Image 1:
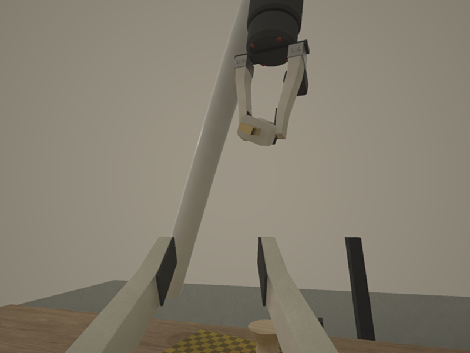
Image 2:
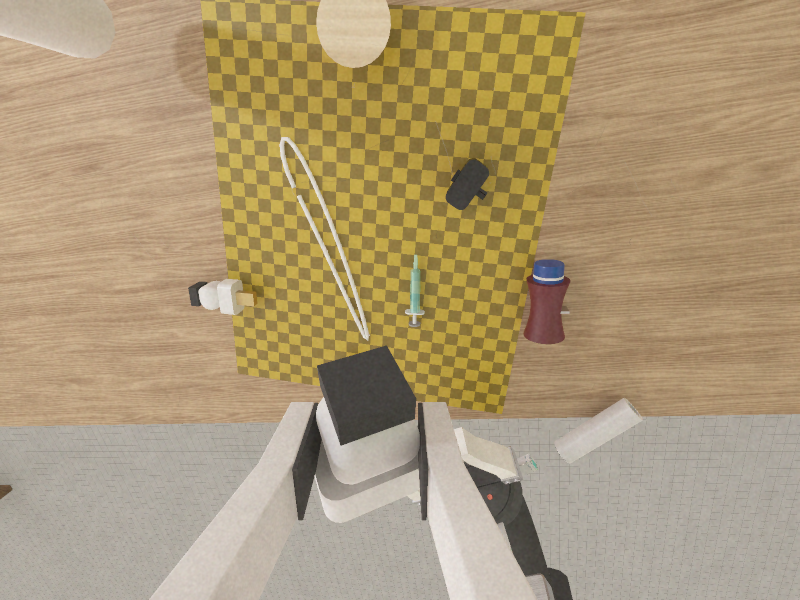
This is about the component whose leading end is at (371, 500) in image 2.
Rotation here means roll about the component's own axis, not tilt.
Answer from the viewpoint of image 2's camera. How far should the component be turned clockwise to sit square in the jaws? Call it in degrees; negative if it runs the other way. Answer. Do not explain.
23
